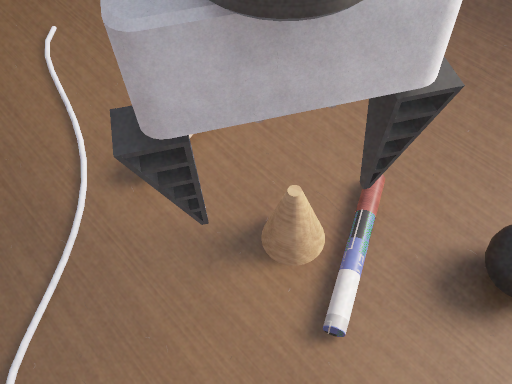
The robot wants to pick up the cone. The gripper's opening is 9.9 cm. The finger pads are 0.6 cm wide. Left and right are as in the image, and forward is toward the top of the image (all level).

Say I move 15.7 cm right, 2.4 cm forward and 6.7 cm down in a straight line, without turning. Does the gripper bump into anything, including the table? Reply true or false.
false
